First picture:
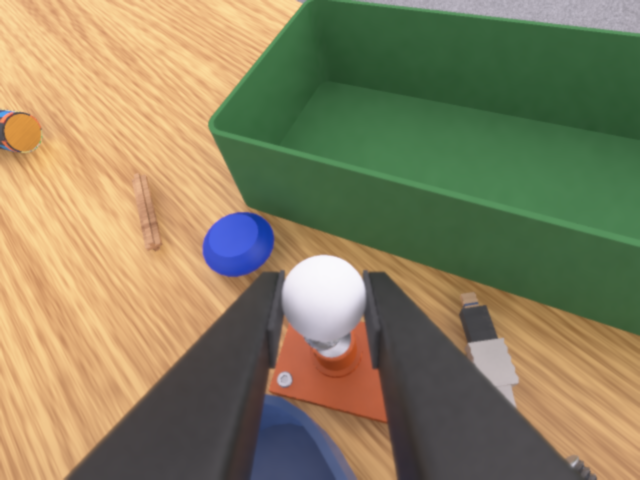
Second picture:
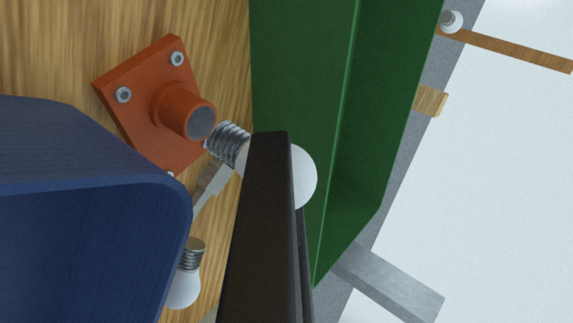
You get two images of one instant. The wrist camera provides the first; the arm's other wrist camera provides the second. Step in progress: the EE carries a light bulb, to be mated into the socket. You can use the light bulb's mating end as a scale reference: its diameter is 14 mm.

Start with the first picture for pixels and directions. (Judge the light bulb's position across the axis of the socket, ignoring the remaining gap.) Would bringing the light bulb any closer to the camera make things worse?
Yes

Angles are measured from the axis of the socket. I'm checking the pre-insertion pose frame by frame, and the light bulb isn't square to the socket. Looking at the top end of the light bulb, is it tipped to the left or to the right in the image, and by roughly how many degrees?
To the right, about 7°

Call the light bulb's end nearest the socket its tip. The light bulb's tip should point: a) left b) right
b

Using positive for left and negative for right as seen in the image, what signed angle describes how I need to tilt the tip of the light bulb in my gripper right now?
-7°

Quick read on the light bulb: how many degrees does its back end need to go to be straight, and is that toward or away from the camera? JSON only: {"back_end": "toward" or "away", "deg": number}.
{"back_end": "away", "deg": 3}

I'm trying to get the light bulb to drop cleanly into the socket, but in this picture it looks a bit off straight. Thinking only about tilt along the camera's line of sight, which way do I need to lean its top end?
Away from the camera

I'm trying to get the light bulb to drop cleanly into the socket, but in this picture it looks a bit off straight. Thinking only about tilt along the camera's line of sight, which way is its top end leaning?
Toward the camera

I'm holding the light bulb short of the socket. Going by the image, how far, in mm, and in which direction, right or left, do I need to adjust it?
2 mm, right

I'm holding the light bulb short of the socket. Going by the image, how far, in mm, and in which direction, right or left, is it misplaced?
2 mm, left

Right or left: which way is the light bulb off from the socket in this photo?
It's off to the left.
